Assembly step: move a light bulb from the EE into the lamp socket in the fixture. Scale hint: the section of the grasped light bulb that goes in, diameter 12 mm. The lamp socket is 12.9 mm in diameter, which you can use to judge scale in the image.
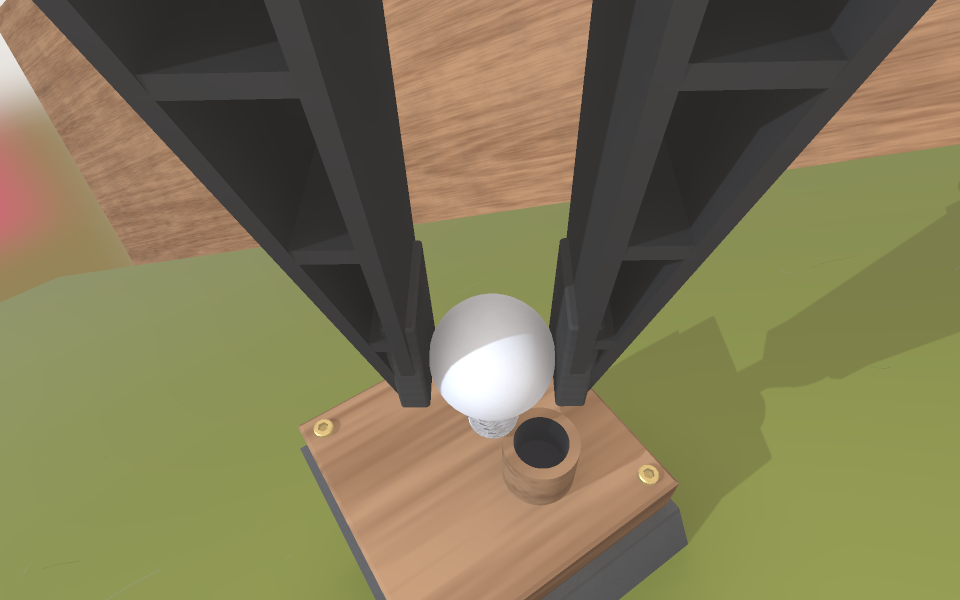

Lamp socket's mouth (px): (541, 442)
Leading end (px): (493, 415)
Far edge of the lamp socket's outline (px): (542, 417)
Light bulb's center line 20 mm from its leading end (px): (492, 373)
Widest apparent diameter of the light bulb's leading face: 49 px
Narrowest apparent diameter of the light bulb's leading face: 45 px
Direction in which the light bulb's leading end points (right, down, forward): [0.02, 0.59, 0.80]
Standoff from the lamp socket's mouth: 2.4 mm
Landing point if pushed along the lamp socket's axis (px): (493, 420)

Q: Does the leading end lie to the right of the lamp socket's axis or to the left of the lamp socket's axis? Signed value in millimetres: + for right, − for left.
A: -11.5

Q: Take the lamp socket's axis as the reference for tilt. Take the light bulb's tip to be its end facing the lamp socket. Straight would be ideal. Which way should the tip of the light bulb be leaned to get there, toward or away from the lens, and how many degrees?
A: Toward the lens, 4°

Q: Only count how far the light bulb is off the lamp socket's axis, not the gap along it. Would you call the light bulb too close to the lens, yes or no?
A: No

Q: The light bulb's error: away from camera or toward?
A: Away from the camera.
